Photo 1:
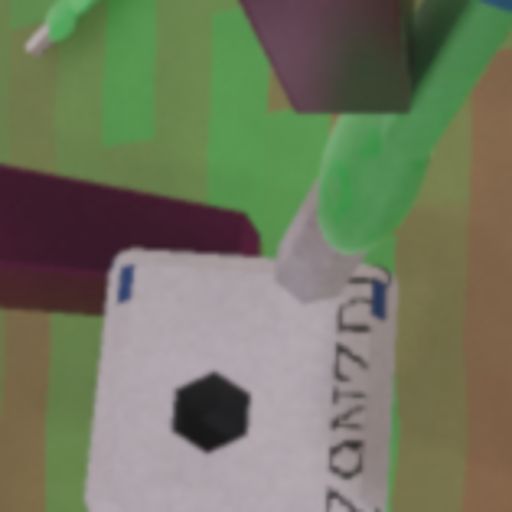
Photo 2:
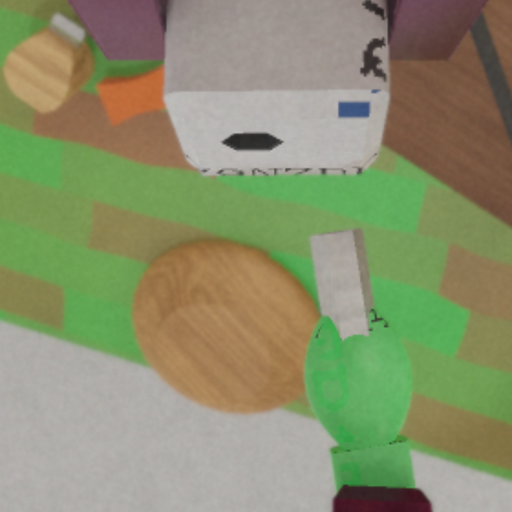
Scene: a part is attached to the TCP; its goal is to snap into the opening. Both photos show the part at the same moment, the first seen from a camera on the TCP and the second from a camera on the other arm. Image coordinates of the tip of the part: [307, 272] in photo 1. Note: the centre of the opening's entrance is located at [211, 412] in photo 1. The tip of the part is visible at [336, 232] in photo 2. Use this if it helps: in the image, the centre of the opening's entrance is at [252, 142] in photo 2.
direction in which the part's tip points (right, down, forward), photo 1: [-0.35, 0.45, 0.82]
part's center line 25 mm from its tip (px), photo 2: [371, 465]
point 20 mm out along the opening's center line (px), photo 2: [250, 336]
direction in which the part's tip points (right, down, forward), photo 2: [-0.15, -0.99, 0.03]
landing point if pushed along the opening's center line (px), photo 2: [334, 161]
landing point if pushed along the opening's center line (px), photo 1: [306, 311]

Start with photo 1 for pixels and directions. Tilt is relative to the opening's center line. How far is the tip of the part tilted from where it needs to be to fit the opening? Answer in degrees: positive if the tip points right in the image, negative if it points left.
-16°

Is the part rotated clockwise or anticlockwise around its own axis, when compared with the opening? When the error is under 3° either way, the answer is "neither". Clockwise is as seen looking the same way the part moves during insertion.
clockwise

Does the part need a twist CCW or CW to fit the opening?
It needs a 5° twist CCW.

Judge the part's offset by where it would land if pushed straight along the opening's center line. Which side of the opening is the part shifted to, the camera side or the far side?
The far side, 7.8 mm.

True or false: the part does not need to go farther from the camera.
True

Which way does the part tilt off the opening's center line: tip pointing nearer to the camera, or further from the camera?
nearer

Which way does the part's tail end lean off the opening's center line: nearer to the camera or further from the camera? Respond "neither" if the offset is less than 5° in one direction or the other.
further
